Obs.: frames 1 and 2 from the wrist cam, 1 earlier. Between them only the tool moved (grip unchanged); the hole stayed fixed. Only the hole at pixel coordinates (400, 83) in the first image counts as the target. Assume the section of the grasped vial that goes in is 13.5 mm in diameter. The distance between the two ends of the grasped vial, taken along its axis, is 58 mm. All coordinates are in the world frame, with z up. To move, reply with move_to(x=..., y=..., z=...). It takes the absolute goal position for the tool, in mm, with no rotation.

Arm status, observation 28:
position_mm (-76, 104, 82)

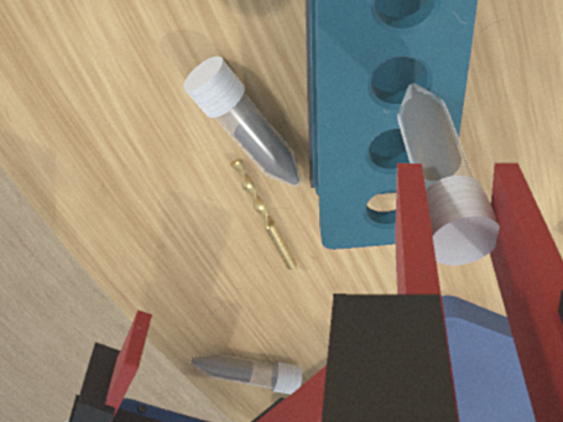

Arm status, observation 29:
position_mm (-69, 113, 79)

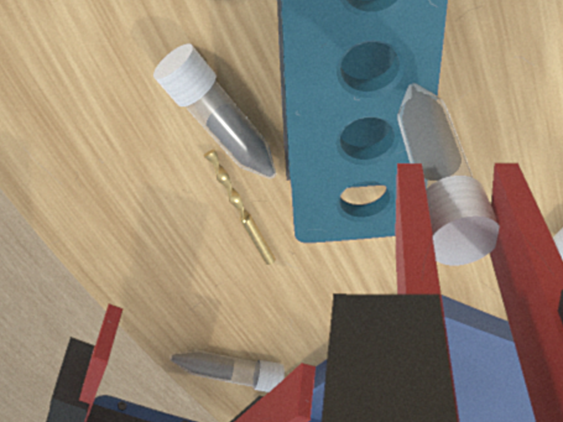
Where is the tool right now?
(-69, 113, 79)
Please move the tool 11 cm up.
move_to(x=-69, y=113, z=189)
